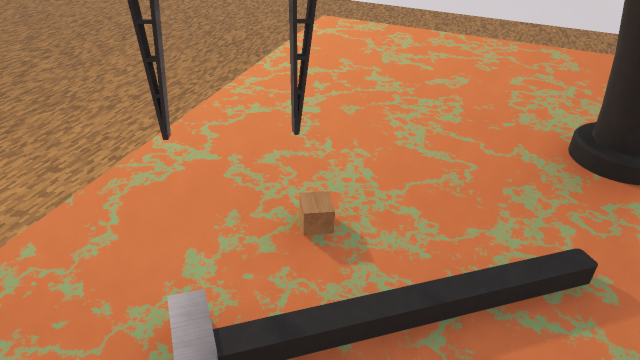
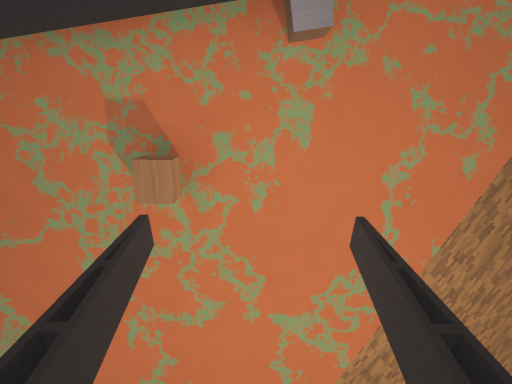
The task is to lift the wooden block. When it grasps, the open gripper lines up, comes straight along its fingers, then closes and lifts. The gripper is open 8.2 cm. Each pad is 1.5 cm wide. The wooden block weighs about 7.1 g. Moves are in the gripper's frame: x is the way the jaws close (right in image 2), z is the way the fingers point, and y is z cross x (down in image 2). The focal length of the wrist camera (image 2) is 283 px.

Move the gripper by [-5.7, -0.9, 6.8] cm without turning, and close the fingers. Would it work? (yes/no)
yes
